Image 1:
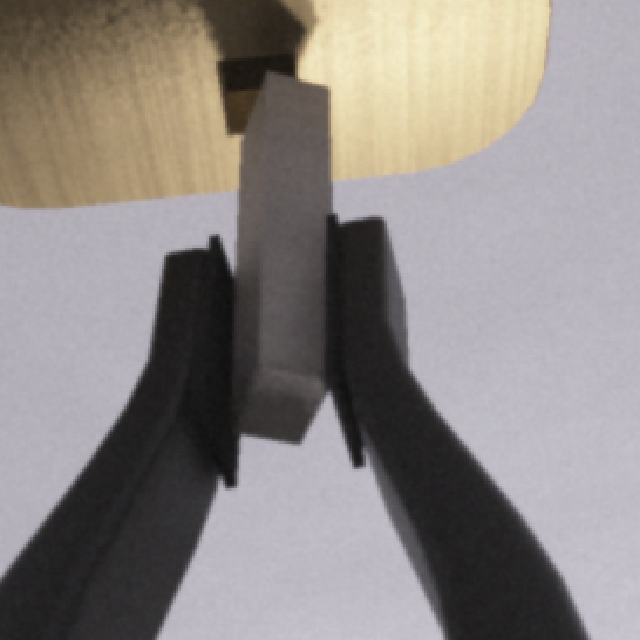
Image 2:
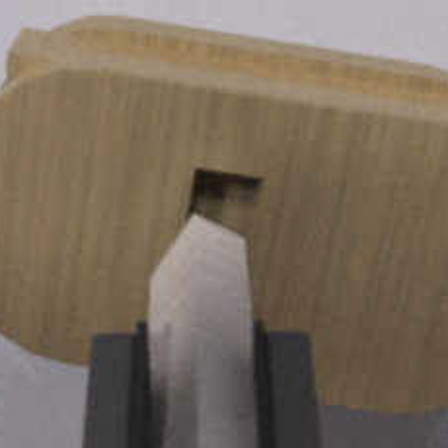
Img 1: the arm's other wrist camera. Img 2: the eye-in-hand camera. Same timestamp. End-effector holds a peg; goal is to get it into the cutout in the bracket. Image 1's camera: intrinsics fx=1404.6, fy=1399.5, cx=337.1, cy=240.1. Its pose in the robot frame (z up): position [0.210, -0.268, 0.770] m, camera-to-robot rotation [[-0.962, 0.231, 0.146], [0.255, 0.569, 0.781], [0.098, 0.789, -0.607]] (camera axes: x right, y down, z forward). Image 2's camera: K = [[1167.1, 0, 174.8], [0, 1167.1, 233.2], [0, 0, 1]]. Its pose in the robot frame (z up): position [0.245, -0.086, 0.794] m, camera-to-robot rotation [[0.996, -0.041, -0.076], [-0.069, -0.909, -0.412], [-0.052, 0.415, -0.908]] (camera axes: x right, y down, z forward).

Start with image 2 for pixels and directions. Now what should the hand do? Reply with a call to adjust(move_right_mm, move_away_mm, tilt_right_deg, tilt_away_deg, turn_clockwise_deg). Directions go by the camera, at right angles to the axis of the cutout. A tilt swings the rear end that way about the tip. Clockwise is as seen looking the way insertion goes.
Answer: adjust(2.9, -2.8, -3, -8, -21)
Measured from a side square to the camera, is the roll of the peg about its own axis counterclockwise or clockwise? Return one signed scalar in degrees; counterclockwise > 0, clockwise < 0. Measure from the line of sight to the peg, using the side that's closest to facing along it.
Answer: -31
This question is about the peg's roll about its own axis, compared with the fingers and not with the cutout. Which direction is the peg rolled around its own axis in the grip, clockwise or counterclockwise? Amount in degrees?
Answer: 31 deg clockwise
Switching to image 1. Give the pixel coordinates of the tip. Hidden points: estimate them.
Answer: (284, 112)
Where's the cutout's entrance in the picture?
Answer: (260, 95)
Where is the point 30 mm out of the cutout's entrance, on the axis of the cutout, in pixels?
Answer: (278, 297)
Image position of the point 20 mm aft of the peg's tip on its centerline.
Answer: (283, 232)
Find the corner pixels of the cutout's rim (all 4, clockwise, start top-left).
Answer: (217, 62), (294, 54), (301, 127), (229, 134)
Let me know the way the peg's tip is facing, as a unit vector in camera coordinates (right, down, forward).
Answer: [-0.02, -0.70, 0.71]
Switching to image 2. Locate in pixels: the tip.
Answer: (196, 256)
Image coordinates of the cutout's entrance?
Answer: (221, 219)
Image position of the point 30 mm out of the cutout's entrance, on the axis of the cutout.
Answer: (217, 330)
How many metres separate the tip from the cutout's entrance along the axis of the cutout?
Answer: 0.006 m
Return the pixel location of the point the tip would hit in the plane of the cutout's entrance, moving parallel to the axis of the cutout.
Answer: (198, 236)
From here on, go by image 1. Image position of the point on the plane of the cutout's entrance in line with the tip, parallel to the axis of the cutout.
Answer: (280, 76)
